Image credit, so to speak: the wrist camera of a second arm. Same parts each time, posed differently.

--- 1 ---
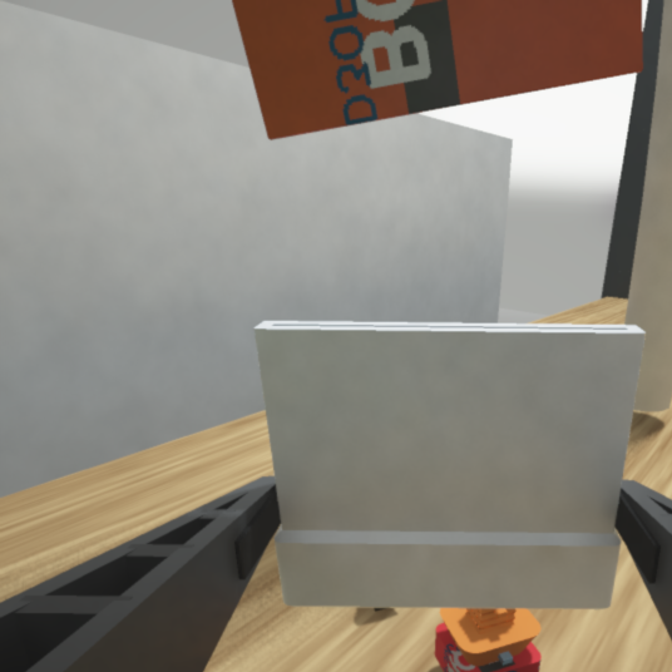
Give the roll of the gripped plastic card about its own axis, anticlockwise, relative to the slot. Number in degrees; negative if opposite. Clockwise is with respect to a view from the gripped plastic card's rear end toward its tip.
0
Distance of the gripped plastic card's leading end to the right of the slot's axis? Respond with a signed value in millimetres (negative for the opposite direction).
-0.2
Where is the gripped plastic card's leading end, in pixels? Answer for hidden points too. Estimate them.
(451, 106)
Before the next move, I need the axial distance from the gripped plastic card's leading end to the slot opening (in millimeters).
29.8

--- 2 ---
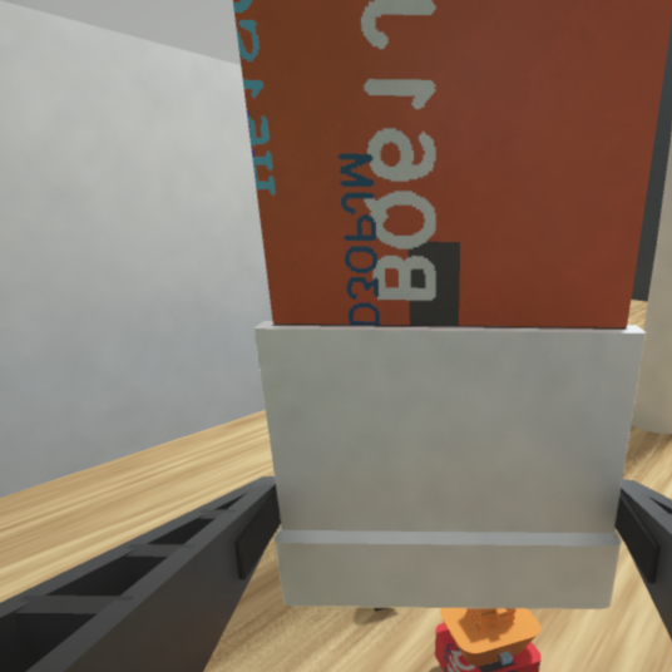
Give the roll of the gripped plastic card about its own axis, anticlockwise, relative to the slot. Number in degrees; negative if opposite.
0
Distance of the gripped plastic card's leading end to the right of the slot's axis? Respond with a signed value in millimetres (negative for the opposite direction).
0.0
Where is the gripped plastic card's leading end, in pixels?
(450, 325)
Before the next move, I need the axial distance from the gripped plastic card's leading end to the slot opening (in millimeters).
0.1

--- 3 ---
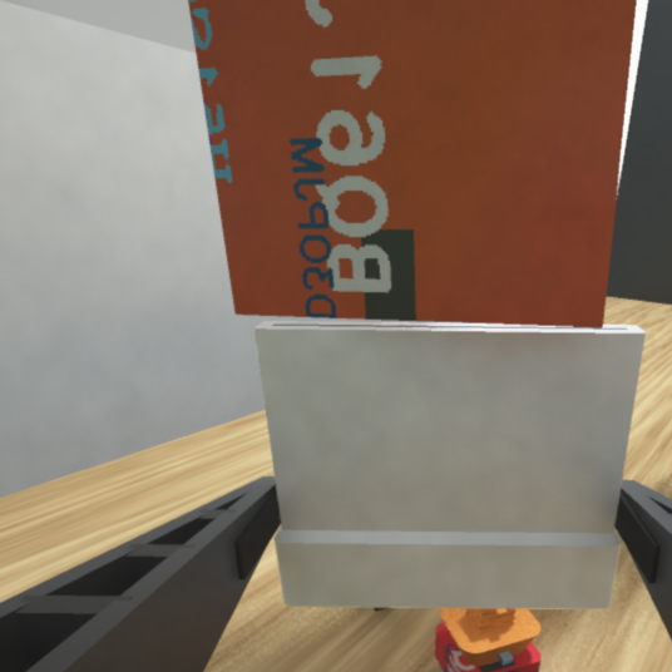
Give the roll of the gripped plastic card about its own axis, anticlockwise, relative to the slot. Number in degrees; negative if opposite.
-12
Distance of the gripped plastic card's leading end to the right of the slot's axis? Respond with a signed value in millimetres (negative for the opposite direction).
-6.2
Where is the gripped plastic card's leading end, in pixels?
(408, 320)
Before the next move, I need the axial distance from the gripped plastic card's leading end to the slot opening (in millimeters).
2.0

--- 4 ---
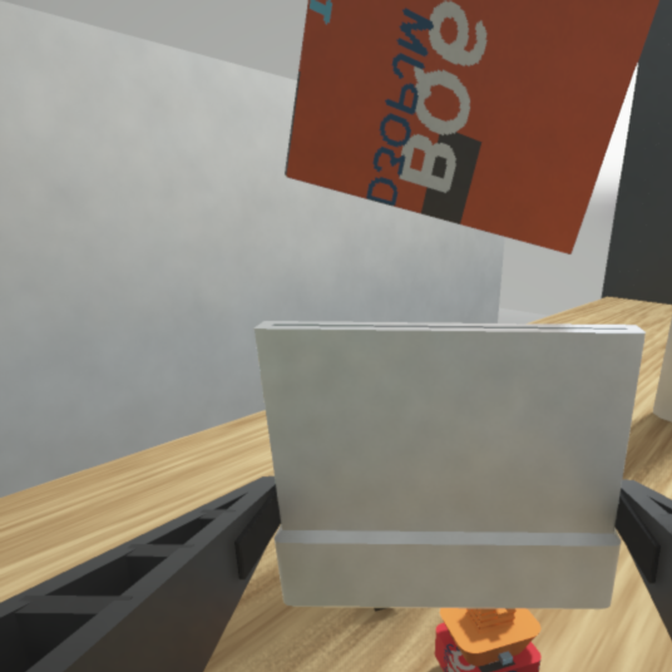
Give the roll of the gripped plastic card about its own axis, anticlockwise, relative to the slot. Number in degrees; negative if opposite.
+32
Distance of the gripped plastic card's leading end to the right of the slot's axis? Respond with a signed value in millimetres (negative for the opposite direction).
+0.1
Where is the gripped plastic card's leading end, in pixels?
(452, 222)
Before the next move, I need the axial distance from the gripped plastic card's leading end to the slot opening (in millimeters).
14.3

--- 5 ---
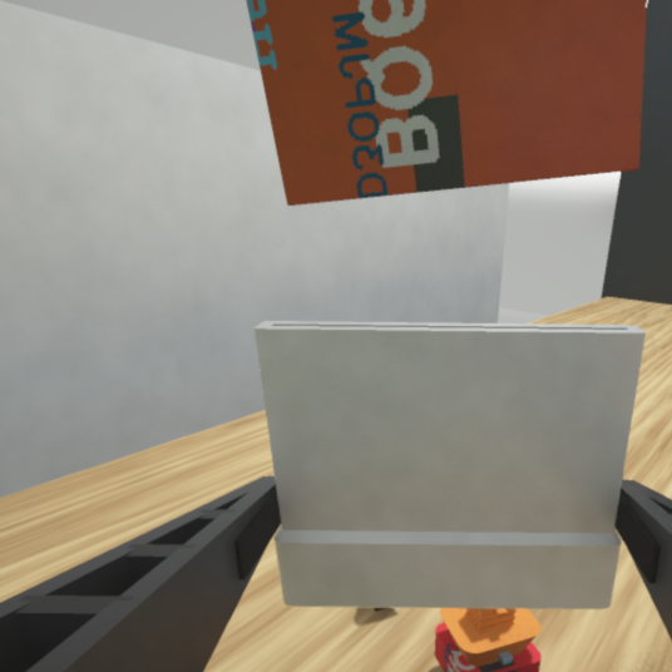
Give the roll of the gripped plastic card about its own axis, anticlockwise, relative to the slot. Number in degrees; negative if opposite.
-5
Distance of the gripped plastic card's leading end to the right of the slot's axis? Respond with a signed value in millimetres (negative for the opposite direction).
+0.7
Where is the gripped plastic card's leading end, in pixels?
(456, 188)
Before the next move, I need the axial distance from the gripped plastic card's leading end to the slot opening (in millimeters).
19.2
